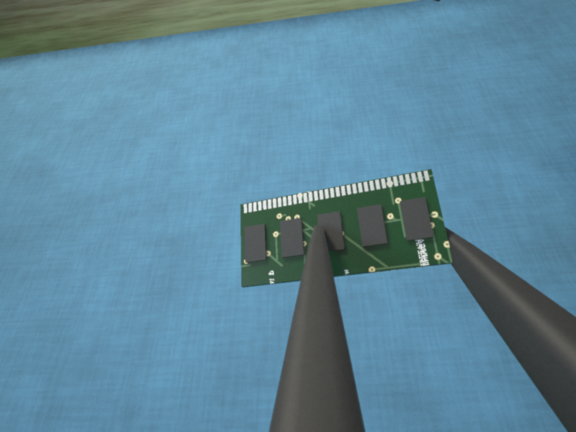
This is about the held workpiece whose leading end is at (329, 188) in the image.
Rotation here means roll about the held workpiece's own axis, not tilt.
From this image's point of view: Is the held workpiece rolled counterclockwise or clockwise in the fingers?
counterclockwise

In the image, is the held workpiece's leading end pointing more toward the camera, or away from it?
away

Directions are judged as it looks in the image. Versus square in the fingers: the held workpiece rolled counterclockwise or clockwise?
counterclockwise

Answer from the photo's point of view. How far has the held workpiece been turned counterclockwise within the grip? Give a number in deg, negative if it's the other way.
18
